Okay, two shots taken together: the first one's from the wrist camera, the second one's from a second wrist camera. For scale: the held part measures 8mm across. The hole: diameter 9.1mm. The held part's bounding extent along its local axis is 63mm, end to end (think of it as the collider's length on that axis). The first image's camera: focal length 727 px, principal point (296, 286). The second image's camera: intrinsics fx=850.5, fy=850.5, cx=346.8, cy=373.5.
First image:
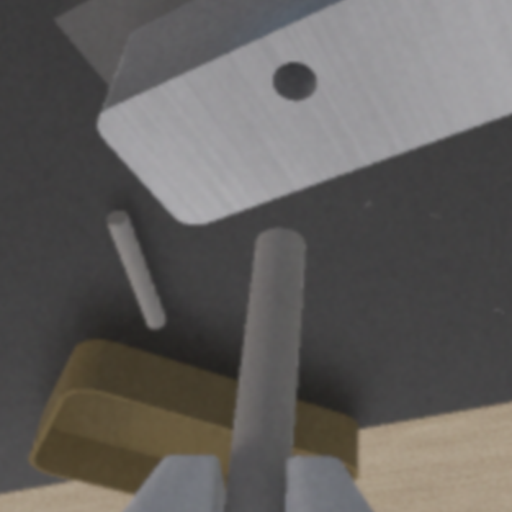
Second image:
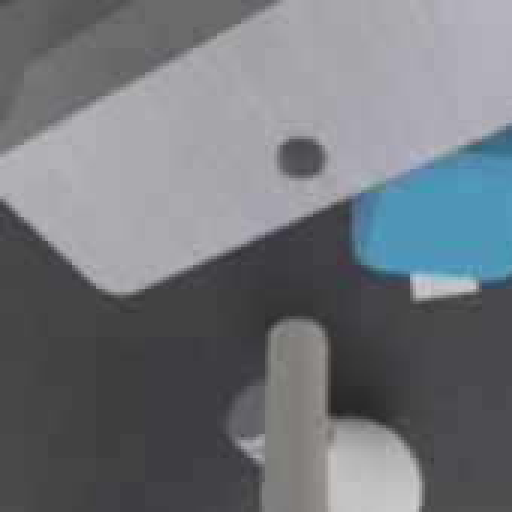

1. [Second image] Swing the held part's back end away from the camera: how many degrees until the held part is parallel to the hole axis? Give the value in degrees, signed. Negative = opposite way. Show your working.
If it were straight, the held part would be seen about 48° from end-on
It's seen about 46° from end-on
Its back end leans 48 - 46 = 2° towards the camera, so its tip points away from the camera
Answer: 2
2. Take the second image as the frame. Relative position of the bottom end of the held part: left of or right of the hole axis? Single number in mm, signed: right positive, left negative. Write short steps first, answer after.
Tip at (297, 339), hole at (301, 158)
Gap along the axis ≈ 43.1 mm
Pushed straight in, it lands at (299, 153)
Its miss has a component of 1.7 px left
Scale that way ≈ 5.8 px/mm
Offset = 1.7 / 5.8 = 0.3 mm
Answer: -0.3
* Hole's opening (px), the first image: (294, 81)
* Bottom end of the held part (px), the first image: (281, 244)
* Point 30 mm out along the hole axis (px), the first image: (284, 184)
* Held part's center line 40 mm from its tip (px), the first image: (258, 481)
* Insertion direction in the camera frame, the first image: [0.06, -0.77, 0.64]
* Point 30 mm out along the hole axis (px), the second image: (300, 279)
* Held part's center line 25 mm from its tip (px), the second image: (295, 489)
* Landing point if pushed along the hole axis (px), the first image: (296, 86)
